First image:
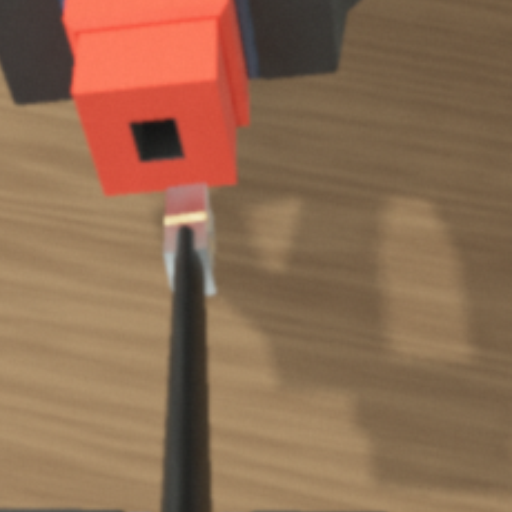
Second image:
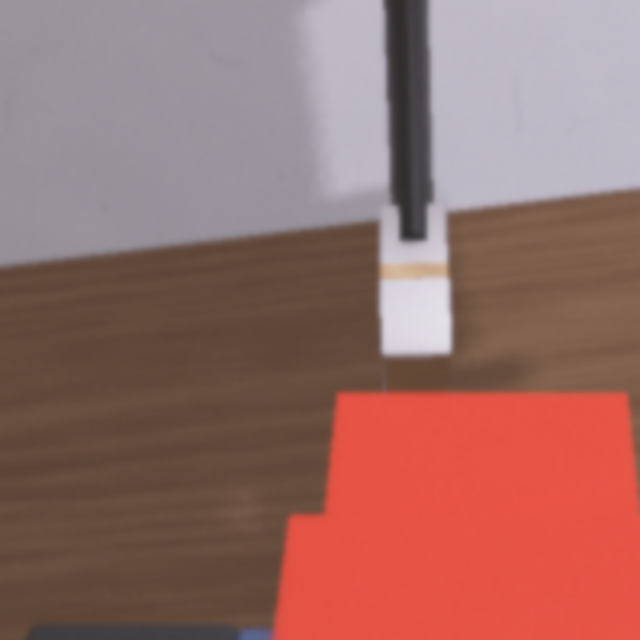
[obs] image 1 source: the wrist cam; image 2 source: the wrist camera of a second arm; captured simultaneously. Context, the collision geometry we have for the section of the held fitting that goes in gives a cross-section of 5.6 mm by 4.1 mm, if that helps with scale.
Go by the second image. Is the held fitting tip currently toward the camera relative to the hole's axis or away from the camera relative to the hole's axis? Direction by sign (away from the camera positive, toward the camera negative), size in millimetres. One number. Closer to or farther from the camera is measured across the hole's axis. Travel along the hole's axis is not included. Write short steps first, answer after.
The second image: tip at [417, 380], hole at [482, 510]
The first image: tip at [190, 206], hole at [157, 140]
Let g be the gap along the axis, d the offset away from the second image's camera, and s the offset to the right in the second image
s ≈ -4.0 mm
In the second image it looks 7.7 mm out along the axis: 0.7 g - 0.72 d - 0.02 s = 7.7
In the first image it looks 6.7 mm out along the axis: 0.73 g + 0.66 d + 0.16 s = 6.7
Solving: g = 10.4 mm, d = -0.4 mm
=> -0.4

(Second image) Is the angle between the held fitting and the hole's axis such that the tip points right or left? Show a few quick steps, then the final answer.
Tip at [417, 380]
30 mm back along its center line: [407, 33]
If it were straight, that would be at [430, 119]
The difference has a component of 23.6 px left
At about 13.43 px/mm, that's 23.6 / 13.43 = 1.8 mm
Its back end leans asin(1.8 / 30) = 3° that way, so its tip points right
=> Right

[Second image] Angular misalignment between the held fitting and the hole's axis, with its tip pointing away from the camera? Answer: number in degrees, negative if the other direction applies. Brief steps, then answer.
Tip at [417, 380]
30 mm back along its center line: [407, 33]
If it were straight, that would be at [430, 119]
The difference has a component of 92.7 px toward the camera
At about 11.55 px/mm, that's 92.7 / 11.55 = 8.0 mm
Its back end leans asin(8.0 / 30) = 15° that way, so its tip points away from the camera
=> 15

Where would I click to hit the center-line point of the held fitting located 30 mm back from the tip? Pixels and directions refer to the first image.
[188, 409]

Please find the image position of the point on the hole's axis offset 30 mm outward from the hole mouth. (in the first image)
[146, 374]

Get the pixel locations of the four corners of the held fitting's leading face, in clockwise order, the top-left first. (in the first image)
[166, 186], [206, 181], [214, 225], [175, 230]

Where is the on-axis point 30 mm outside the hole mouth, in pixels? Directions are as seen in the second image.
[482, 203]

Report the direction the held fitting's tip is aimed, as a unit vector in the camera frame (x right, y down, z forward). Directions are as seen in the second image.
[0.05, 0.71, -0.71]

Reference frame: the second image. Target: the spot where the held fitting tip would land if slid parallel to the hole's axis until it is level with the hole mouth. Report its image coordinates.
[411, 502]

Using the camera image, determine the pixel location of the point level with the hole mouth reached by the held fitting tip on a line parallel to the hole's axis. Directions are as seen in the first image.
[192, 133]

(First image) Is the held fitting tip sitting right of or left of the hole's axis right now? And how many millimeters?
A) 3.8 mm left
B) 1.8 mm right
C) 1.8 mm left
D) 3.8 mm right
D
